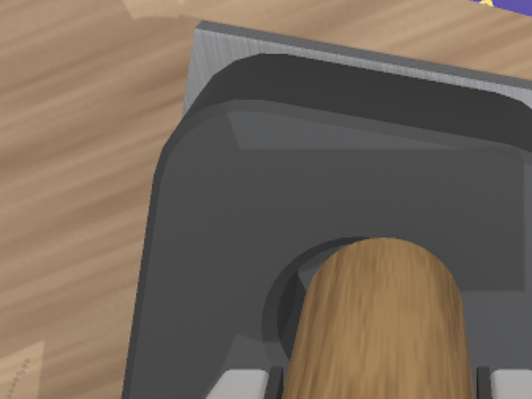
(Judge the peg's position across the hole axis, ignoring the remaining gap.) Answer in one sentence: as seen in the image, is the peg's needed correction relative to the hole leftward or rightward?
Its needed correction is leftward.

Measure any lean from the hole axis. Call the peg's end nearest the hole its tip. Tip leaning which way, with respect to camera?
Away from the camera.

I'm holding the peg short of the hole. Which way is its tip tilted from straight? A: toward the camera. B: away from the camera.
B

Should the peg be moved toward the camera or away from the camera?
away from the camera
